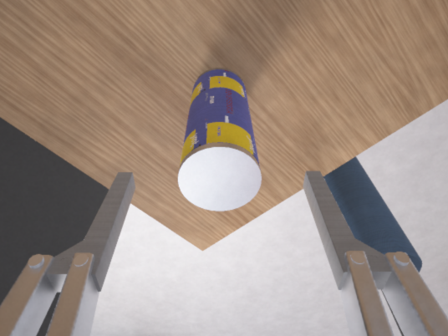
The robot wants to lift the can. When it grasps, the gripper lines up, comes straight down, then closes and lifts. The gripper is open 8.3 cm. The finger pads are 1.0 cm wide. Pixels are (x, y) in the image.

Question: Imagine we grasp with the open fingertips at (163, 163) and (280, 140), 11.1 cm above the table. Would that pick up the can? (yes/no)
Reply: yes
